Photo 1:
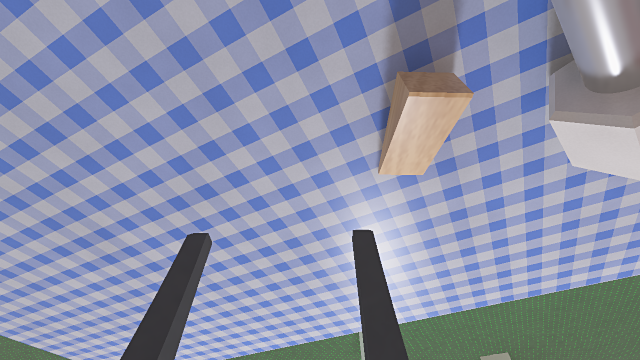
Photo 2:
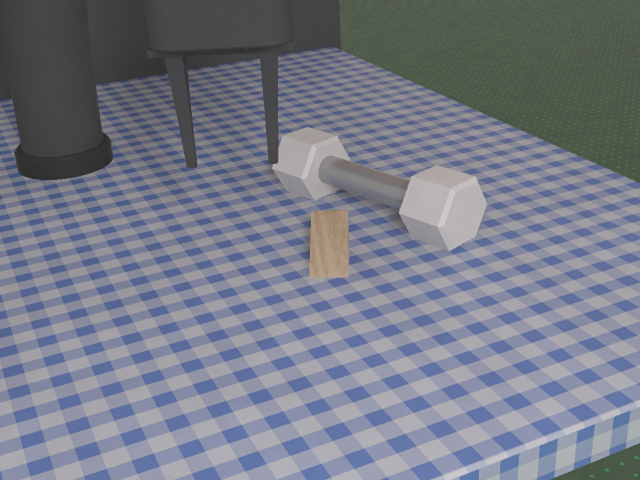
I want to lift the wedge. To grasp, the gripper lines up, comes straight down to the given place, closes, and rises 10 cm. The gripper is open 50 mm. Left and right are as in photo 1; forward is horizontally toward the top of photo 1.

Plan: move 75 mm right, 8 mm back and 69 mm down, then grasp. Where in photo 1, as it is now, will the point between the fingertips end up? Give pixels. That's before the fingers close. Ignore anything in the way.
(429, 145)

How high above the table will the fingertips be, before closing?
6 mm

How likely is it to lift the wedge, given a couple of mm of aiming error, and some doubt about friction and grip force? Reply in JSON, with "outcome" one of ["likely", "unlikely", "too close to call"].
{"outcome": "too close to call"}
